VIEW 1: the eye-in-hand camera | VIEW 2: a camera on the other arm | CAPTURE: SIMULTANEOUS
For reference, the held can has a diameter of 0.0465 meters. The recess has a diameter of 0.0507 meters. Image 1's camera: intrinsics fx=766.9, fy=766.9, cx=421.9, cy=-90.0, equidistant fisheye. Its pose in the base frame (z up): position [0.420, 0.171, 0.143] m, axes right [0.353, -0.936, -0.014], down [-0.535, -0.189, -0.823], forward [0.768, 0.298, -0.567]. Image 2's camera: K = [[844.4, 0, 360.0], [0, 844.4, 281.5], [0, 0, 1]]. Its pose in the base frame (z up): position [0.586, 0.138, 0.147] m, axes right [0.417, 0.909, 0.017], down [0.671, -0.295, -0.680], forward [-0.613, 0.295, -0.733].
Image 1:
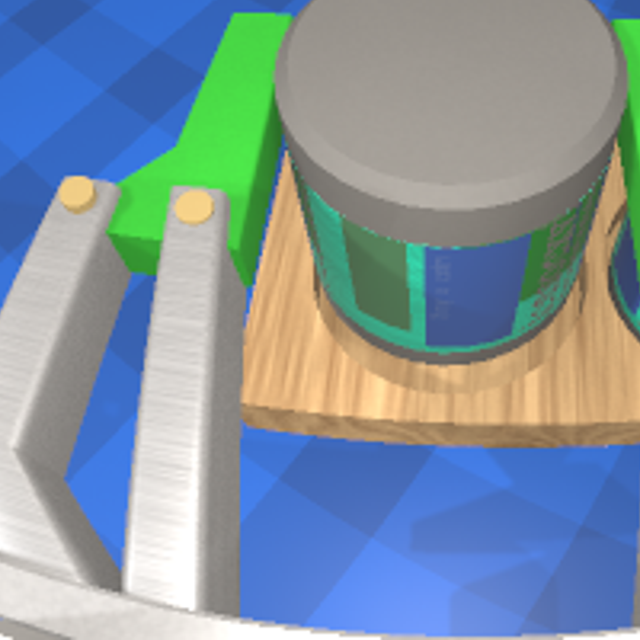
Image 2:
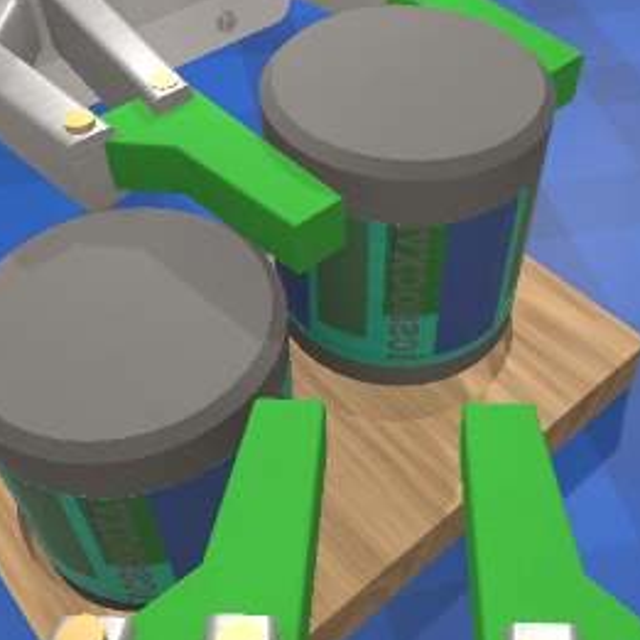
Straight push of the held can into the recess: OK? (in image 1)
Yes. It's lined up and straight, so guide it straight in.
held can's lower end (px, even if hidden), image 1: (447, 251)
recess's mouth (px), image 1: (450, 268)
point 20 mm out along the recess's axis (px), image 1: (452, 211)
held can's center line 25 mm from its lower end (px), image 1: (449, 172)
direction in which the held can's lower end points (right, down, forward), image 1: [0.01, 0.82, 0.57]
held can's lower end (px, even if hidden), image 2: (393, 297)
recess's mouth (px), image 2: (389, 317)
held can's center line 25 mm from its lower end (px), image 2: (399, 204)
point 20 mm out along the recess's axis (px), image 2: (393, 248)
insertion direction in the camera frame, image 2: [-0.02, 0.68, 0.73]
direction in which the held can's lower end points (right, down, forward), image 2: [-0.01, 0.68, 0.73]
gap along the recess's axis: 6 mm
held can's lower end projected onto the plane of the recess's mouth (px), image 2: (392, 316)
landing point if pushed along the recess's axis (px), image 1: (447, 266)

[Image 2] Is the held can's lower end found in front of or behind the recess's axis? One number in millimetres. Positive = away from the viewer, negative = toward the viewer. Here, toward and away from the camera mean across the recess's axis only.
0
